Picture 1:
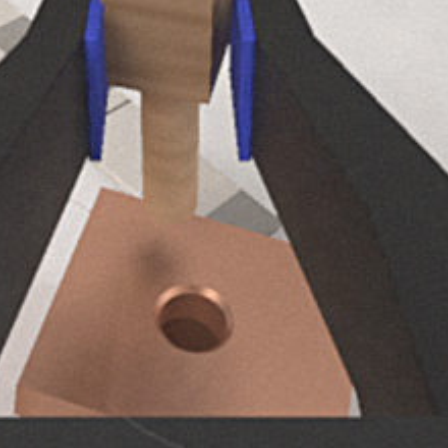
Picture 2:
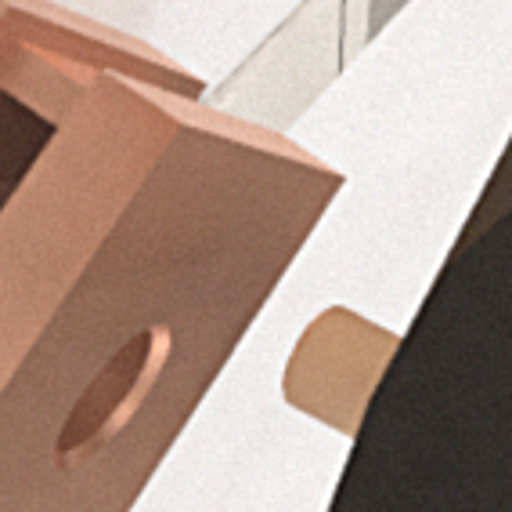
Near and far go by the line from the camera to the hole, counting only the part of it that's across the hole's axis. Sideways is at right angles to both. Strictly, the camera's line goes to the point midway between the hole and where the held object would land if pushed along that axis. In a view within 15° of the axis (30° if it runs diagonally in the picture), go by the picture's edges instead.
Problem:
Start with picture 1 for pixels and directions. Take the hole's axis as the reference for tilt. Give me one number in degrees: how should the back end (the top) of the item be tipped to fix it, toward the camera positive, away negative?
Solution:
-3.9°

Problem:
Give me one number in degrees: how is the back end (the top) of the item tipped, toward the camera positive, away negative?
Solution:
+3.9°

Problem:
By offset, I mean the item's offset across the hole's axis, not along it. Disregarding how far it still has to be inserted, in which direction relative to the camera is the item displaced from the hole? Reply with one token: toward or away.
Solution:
away

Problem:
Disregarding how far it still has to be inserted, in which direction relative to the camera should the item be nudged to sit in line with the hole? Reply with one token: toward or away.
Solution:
toward

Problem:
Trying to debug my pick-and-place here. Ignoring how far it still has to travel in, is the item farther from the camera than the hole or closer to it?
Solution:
Farther

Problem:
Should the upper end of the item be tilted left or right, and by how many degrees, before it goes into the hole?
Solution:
Right, 7.5 degrees

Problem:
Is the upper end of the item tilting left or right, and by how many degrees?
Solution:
Left, 7.5 degrees

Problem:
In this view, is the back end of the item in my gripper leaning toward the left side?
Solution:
Yes

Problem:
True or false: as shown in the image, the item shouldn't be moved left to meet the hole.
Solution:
True

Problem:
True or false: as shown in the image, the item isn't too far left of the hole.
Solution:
False
